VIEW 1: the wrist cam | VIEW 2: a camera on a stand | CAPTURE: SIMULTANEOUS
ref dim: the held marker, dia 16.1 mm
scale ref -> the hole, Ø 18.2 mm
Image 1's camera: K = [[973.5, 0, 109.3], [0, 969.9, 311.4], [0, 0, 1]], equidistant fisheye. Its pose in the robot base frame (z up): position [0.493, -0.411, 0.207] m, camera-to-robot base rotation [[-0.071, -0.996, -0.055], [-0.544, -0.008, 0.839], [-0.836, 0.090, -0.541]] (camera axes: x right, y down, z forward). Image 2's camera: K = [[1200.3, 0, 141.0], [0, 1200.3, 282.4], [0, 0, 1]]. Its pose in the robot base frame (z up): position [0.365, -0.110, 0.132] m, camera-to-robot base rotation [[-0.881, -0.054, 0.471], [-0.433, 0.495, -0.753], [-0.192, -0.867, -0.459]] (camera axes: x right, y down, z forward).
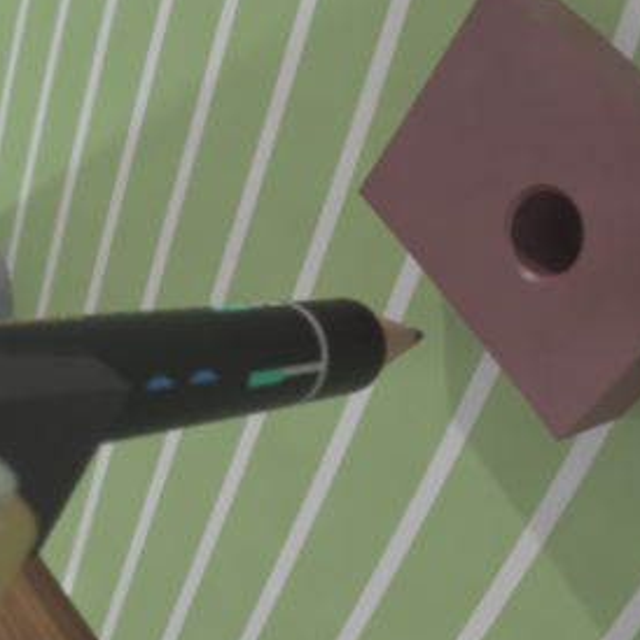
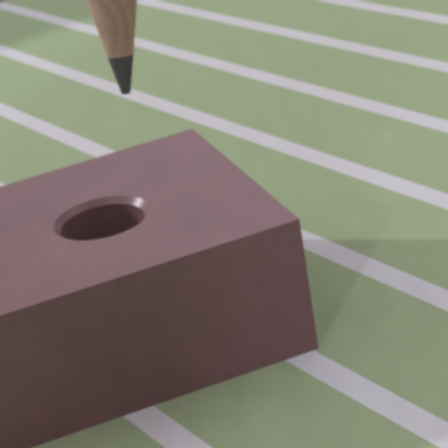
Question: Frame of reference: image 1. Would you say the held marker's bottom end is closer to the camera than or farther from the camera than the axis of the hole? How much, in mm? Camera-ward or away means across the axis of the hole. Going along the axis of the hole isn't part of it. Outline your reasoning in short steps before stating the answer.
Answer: Image 1: leading end at (420, 335), hole at (543, 234)
Image 2: leading end at (126, 93), hole at (101, 217)
Let g be the gap along the axis, d the offset away from image 1's camera, and s the offset downward in image 1
s ≈ 17.0 mm
In image 1 it looks 24.6 mm out along the axis: 0.52 g + 0.85 d - 0.07 s = 24.6
In image 2 it looks 21.2 mm out along the axis: 0.91 g - 0.36 d - 0.19 s = 21.2
Solving: g = 31.3 mm, d = 11.2 mm
Answer: Farther, 11.2 mm
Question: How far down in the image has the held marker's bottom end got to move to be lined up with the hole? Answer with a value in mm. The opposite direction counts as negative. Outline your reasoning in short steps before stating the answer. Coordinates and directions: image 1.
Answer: Leading end at (420, 335), hole at (543, 234)
Gap along the axis ≈ 31.1 mm
Pushed straight in, it lands at (509, 319)
Its miss has a component of 81.0 px down in the image
Scale that way ≈ 4.77 px/mm
Offset = 81.0 / 4.77 = 17.0 mm
Answer: -17.0
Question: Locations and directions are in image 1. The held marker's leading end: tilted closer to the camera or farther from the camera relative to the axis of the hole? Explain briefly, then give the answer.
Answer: If it were straight, the held marker would be seen about 39° from end-on
It's seen about 28° from end-on
Its back end leans 39 - 28 = 11° closer to the camera, so its leading end points farther from the camera
Answer: Farther
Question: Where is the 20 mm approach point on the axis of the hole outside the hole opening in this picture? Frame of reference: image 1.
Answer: (489, 237)
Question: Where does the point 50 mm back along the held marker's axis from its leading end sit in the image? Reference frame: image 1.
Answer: (266, 356)
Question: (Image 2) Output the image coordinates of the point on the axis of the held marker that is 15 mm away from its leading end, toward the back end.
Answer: (114, 11)
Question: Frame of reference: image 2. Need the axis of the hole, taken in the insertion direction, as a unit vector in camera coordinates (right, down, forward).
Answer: [0.19, 0.87, 0.46]
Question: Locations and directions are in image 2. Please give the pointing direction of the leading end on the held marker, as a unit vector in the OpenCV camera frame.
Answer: [0.14, 0.95, 0.28]
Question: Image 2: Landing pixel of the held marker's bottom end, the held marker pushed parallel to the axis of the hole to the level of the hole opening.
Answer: (157, 242)
